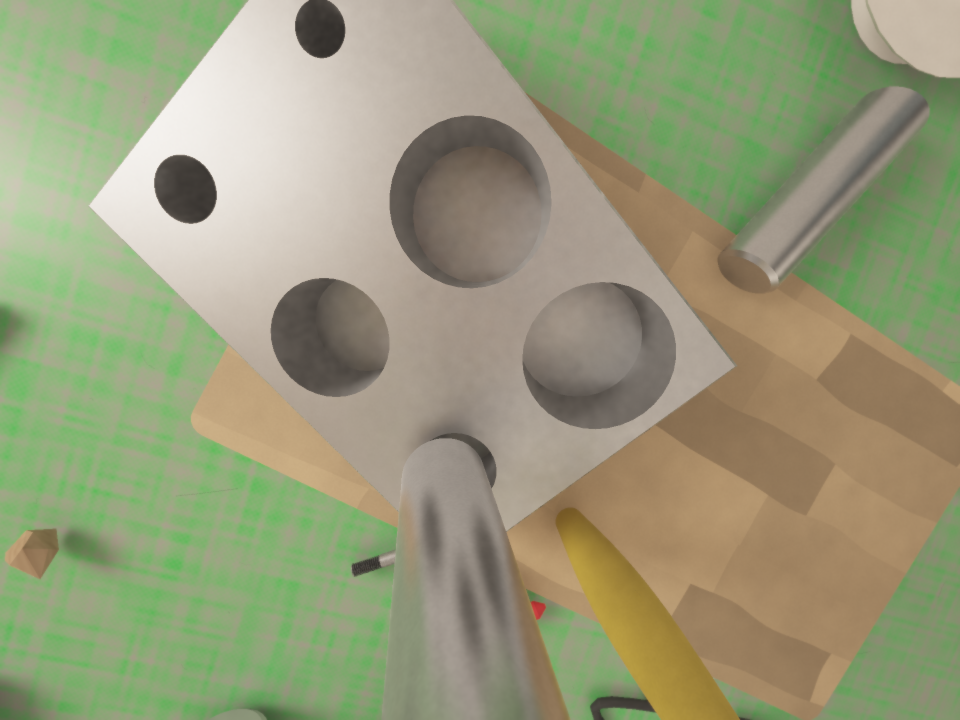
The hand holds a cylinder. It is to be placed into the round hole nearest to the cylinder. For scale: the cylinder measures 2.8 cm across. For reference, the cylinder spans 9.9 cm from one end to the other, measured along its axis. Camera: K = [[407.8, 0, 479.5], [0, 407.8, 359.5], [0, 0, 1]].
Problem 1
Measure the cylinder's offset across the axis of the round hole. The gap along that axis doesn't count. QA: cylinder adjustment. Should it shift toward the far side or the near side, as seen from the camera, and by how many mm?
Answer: Far side, 0.7 mm

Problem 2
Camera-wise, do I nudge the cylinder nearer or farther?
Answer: farther

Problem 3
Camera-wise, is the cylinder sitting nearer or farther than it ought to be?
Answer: nearer

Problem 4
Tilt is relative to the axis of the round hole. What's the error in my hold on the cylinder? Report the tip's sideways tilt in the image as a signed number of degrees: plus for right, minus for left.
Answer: -11°

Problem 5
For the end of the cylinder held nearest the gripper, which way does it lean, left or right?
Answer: right

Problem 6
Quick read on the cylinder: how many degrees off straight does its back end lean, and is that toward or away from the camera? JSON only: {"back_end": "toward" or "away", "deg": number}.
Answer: {"back_end": "toward", "deg": 5}

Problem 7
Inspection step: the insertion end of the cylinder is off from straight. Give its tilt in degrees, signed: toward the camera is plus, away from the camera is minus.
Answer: -5°

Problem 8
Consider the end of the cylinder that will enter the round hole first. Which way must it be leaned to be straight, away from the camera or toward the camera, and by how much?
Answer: Toward the camera, 5°

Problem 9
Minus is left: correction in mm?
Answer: 3.9 mm

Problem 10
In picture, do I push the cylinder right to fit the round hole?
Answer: Yes

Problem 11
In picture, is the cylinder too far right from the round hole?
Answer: No
